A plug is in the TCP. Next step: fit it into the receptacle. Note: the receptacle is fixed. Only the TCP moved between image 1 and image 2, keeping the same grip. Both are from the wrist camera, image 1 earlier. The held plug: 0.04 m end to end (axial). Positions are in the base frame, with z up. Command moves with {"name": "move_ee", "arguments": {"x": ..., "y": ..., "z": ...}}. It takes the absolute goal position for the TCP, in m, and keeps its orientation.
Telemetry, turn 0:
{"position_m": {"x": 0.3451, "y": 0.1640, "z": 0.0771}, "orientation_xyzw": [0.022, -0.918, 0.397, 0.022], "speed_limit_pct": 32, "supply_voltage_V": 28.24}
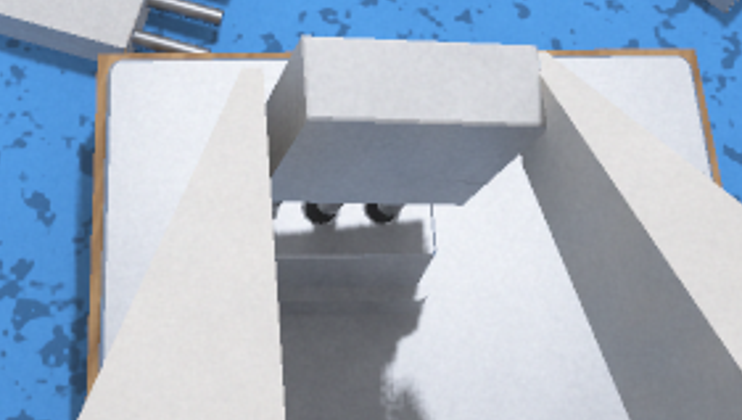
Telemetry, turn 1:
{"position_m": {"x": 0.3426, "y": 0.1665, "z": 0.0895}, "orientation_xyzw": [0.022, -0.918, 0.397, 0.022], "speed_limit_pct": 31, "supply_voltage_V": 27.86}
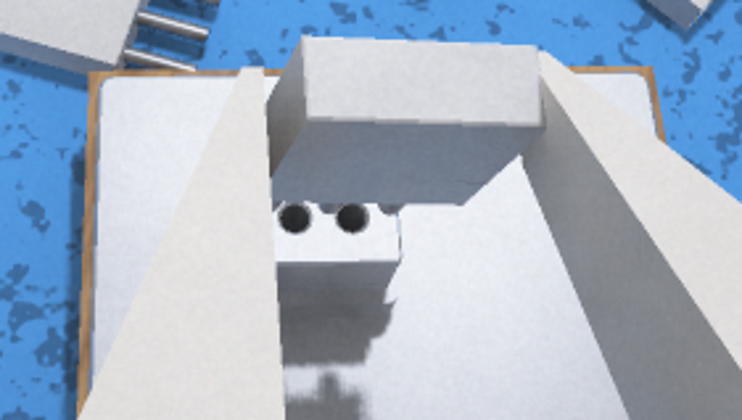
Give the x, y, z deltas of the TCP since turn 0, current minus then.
{"x": -0.0025, "y": 0.0025, "z": 0.0124}

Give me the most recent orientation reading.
[0.022, -0.918, 0.397, 0.022]
